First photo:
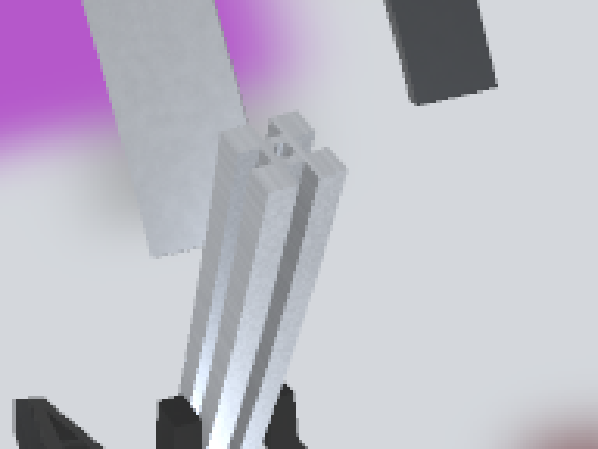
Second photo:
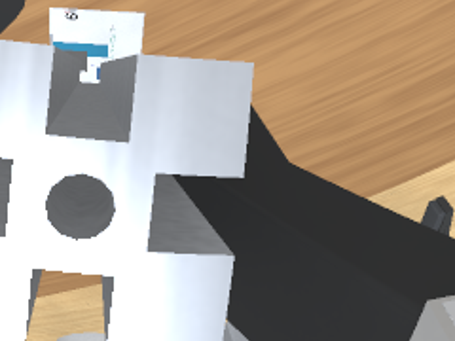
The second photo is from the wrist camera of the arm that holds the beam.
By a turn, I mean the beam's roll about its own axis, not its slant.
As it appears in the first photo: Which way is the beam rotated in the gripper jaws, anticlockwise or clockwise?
anticlockwise
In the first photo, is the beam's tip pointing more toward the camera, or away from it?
toward
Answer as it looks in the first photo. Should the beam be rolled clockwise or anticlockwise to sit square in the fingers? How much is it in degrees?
clockwise, 4°
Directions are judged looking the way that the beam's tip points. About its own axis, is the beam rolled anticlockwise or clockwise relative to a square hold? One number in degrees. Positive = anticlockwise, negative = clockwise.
-4
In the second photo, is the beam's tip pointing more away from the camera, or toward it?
away
